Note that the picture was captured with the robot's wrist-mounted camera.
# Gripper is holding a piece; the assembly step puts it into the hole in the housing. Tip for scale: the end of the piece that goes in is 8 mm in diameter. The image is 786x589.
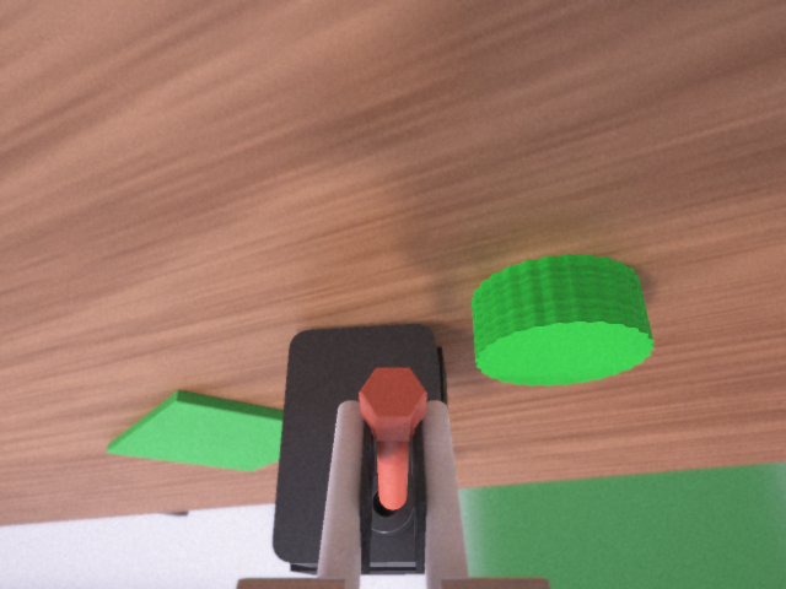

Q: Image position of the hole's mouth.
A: [385, 501]
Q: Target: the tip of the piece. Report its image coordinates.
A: [392, 495]
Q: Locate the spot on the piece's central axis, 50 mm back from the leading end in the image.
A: [392, 417]
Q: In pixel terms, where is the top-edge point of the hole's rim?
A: [385, 487]
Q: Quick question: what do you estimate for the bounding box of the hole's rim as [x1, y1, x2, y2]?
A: [372, 487, 398, 515]
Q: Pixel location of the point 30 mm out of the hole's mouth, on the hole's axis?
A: [369, 484]
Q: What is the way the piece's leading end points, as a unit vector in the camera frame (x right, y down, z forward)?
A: [0.00, 0.62, 0.78]
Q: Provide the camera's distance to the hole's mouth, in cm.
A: 19.1 cm
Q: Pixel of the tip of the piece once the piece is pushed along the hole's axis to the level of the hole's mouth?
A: [398, 501]
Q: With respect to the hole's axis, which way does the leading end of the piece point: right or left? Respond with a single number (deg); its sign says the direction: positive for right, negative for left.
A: -8
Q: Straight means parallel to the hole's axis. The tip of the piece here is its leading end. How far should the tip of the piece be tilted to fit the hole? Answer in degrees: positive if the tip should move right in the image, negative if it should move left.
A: +8°
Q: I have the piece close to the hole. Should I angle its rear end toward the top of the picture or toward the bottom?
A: Bottom
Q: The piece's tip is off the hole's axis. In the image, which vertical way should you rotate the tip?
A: Up
